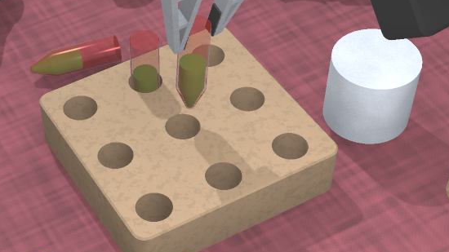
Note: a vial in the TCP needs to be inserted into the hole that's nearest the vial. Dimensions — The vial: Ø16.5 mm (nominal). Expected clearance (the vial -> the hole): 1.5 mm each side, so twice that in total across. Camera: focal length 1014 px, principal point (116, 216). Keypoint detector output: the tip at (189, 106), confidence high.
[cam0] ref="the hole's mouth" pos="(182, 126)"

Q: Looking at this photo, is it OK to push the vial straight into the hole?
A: No. Swing the vial's upper end 2.1 degrees left, pivoting on its tip. Move the vial 3.7 mm left and 5.2 mm closer to the camera. Then guide it straight in.
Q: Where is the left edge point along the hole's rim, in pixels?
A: (165, 126)
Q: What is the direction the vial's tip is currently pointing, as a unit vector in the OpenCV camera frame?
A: [0.01, 0.65, 0.76]
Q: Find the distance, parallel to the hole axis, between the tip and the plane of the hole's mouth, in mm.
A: 10.2 mm
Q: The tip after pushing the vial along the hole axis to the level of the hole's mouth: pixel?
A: (189, 119)
